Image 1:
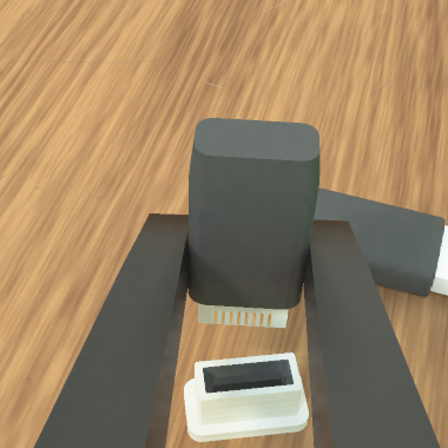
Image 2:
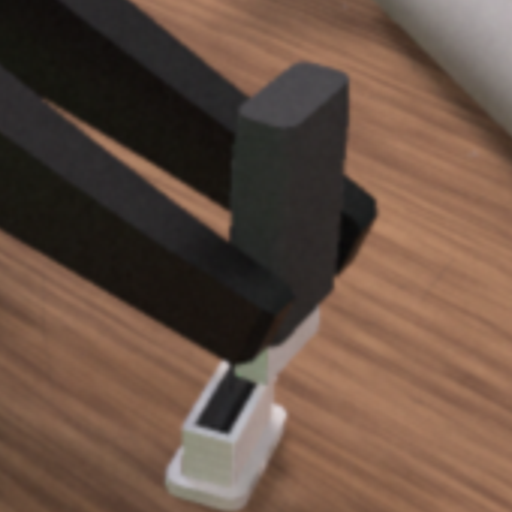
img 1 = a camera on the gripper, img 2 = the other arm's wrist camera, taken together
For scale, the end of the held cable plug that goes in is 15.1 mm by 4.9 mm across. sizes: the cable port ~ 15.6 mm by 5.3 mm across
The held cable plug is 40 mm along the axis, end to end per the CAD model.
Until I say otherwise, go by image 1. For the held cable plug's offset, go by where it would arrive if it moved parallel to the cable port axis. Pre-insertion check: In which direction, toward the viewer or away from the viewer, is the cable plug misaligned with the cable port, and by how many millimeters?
Away from the viewer, 6.0 mm

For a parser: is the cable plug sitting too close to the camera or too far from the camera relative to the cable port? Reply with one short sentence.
It is too far from the camera.

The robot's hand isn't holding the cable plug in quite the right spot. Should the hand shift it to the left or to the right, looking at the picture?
It should shift it to the right.

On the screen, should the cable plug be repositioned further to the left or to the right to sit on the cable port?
It should be repositioned further to the right.

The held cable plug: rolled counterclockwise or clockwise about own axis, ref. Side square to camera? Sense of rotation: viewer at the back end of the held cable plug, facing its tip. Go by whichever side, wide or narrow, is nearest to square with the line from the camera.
counterclockwise

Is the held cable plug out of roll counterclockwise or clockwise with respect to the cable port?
clockwise

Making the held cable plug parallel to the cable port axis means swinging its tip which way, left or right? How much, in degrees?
right, 1°
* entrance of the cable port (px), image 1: [247, 375]
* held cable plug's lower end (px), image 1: [242, 314]
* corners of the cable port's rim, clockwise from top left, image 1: [202, 367], [288, 359], [294, 384], [205, 393]
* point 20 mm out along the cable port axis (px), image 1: [253, 306]
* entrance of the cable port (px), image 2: [230, 397]
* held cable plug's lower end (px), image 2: [277, 352]
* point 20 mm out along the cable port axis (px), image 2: [236, 281]
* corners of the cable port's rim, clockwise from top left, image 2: [231, 362], [265, 371], [229, 435], [193, 425]
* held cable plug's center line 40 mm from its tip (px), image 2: [295, 95]
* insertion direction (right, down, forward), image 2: [-0.01, 0.84, 0.55]
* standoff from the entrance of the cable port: 9.6 mm
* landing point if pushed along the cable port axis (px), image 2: [273, 406]
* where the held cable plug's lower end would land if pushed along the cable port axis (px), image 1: [240, 346]
